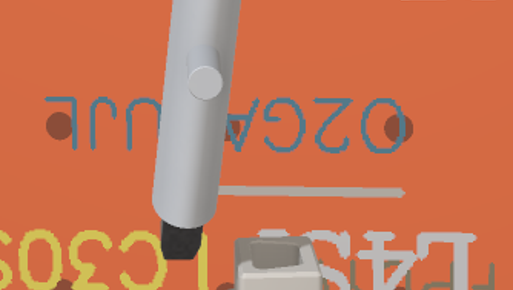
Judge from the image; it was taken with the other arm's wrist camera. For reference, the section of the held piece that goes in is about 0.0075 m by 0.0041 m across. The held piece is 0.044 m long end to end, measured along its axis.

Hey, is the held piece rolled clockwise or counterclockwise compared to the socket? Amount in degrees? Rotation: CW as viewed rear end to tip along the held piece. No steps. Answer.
0°

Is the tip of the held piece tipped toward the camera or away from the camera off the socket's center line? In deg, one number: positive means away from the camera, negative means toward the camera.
+4

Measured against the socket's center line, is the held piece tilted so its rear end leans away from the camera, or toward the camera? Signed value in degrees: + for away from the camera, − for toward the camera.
-4

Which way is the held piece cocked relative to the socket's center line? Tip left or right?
left
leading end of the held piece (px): (178, 249)
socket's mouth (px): (276, 253)
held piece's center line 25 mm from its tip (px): (205, 14)
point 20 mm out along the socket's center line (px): (277, 63)
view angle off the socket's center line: 71°

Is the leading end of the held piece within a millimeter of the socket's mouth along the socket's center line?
yes
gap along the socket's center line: 0.4 mm
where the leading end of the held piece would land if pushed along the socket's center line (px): (178, 253)
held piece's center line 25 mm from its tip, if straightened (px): (175, 9)
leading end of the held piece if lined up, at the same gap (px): (276, 250)
